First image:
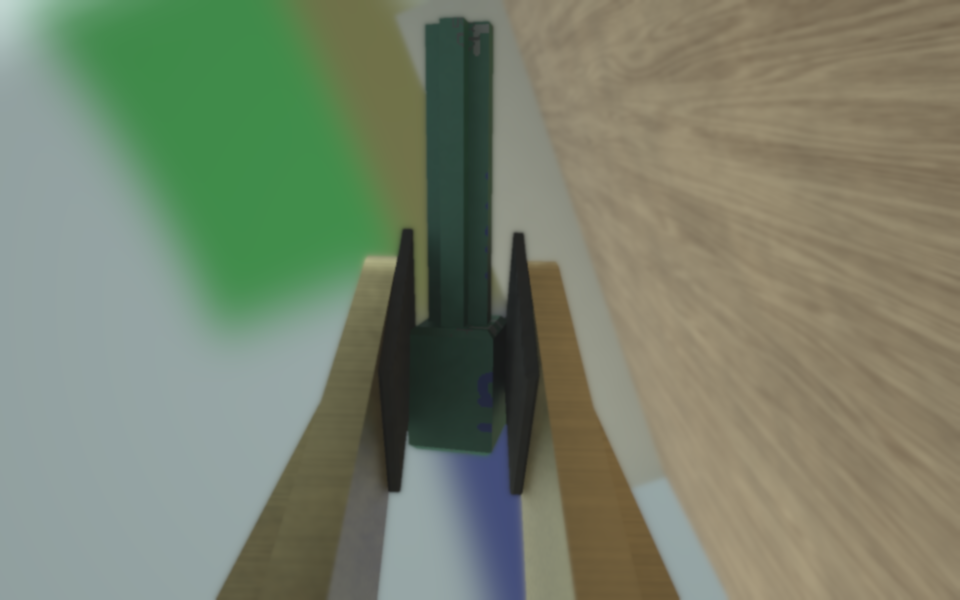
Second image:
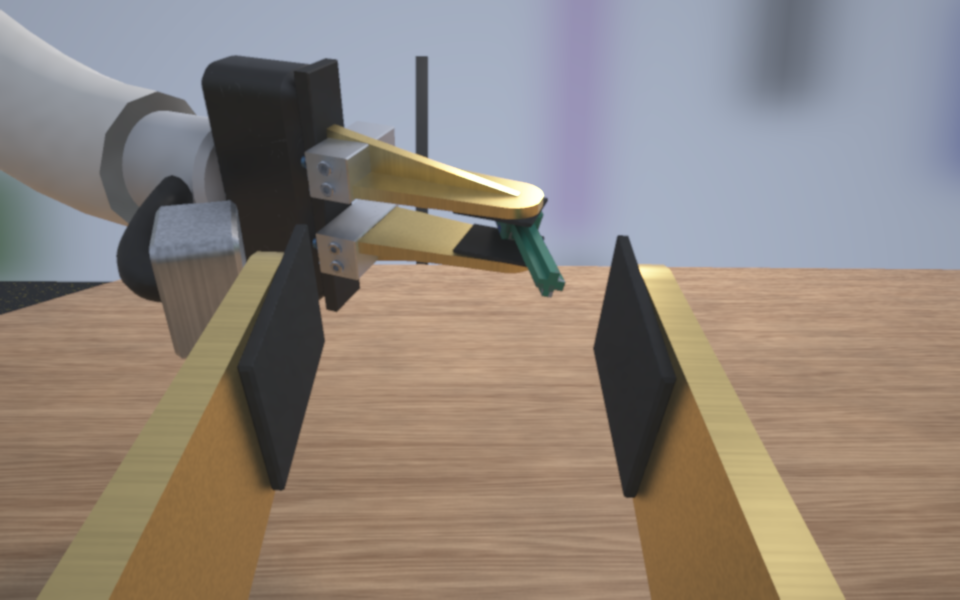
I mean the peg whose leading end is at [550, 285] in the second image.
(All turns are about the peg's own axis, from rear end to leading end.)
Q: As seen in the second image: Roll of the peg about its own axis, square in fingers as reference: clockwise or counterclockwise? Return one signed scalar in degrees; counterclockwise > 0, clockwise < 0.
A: -14
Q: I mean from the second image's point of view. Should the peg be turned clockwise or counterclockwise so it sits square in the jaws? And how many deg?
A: counterclockwise, 14°
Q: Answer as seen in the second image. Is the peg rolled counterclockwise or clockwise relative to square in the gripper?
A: clockwise
